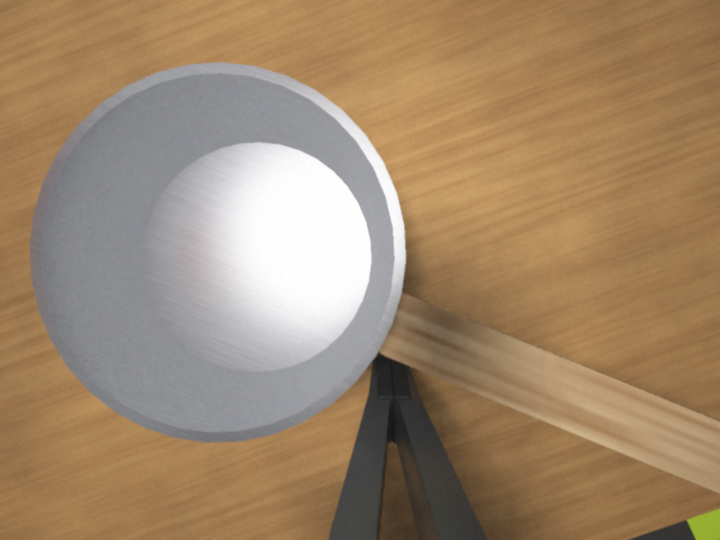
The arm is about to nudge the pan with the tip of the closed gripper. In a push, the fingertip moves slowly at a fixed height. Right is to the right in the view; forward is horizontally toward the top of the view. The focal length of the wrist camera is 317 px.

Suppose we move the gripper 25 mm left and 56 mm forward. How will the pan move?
It slides, and turns counterclockwise by about 15° (seen from above).

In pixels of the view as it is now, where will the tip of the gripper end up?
[333, 251]

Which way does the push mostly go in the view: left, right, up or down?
up
